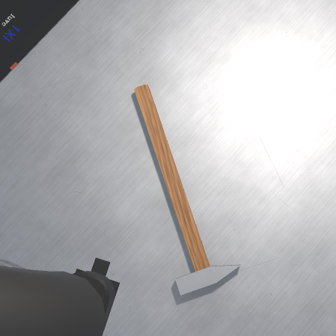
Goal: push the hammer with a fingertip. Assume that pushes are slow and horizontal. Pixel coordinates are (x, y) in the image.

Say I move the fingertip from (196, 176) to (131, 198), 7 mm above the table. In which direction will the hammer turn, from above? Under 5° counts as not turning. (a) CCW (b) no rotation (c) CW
a
